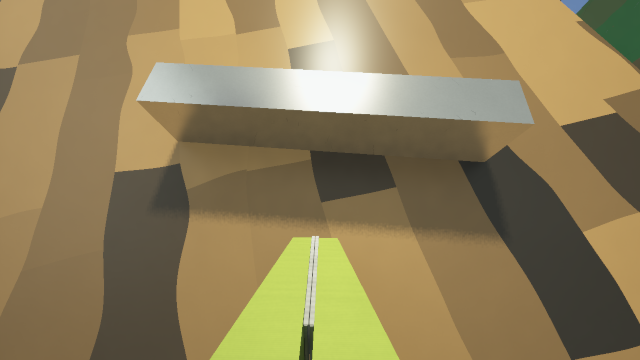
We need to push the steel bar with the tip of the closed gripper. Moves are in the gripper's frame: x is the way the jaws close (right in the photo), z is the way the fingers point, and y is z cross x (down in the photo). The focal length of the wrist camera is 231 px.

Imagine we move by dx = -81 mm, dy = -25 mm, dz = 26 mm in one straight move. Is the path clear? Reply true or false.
true

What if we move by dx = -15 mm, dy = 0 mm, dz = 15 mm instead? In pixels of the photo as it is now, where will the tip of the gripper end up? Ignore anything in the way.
[283, 229]
